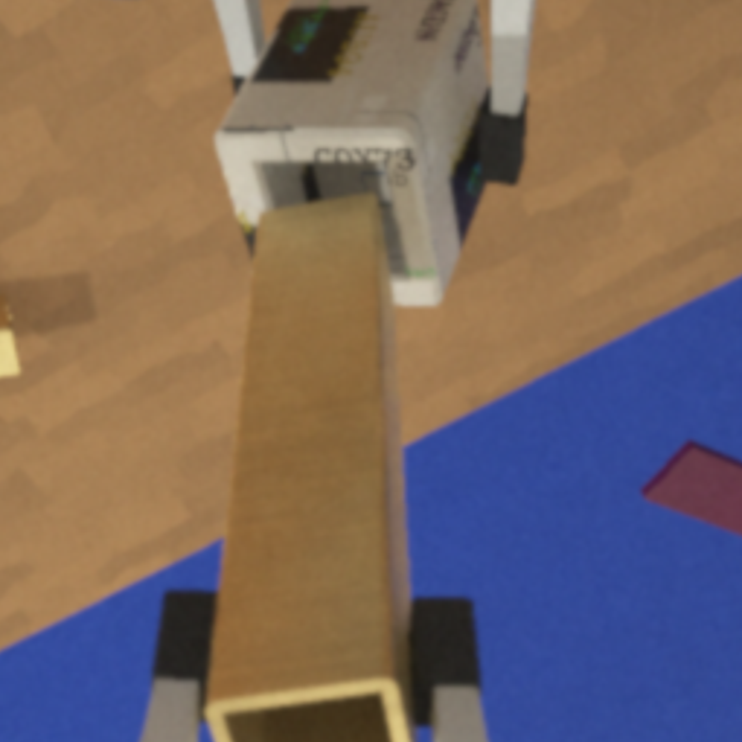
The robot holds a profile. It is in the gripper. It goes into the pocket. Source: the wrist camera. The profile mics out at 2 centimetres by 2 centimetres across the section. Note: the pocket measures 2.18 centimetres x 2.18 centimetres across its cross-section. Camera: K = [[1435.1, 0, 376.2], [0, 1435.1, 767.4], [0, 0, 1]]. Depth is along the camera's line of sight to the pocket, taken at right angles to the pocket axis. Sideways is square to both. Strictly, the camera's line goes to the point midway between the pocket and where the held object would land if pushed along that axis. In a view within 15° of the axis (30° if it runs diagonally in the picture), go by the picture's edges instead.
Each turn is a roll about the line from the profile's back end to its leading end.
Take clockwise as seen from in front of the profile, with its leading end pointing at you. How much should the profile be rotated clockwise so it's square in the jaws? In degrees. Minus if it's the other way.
-12

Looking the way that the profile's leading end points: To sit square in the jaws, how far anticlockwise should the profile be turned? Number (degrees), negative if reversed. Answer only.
-12

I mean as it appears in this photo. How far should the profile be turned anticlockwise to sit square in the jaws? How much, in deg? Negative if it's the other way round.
-12

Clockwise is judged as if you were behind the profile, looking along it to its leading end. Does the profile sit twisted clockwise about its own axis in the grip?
no
